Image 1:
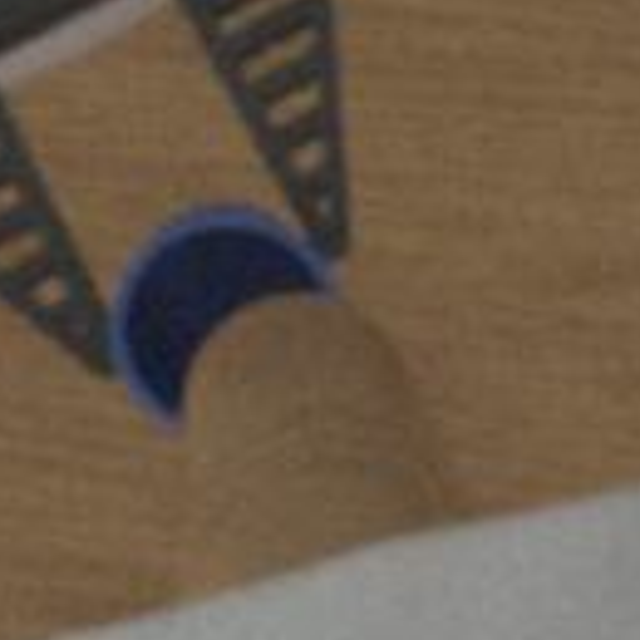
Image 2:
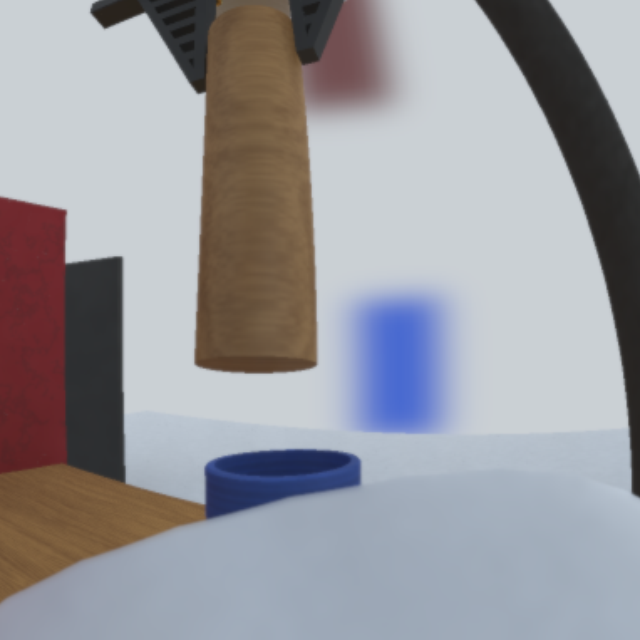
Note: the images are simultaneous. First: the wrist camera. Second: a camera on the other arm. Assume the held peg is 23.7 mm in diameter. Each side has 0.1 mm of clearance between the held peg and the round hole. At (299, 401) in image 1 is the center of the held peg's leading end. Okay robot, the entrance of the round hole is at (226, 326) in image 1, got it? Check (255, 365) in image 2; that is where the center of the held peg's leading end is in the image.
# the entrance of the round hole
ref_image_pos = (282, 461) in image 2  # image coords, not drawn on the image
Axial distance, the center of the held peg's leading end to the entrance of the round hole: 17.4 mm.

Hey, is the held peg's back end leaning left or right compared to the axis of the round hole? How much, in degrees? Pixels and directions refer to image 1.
right, 0.7 deg

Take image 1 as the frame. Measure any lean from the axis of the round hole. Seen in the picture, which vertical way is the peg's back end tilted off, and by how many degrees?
Down, 8.8°

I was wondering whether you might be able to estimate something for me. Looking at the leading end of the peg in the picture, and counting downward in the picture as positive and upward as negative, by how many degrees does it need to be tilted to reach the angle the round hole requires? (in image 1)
+8.8°

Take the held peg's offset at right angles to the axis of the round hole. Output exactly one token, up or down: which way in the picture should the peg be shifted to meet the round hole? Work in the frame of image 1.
up

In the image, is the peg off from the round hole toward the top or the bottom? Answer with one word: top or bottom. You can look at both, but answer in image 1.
bottom
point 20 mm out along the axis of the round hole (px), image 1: (228, 347)
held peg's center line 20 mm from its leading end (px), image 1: (313, 465)
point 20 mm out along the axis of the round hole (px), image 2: (279, 349)
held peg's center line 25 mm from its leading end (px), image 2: (256, 244)
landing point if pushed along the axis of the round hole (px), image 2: (258, 454)
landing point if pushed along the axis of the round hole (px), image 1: (290, 378)

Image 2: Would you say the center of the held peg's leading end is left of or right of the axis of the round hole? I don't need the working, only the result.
left
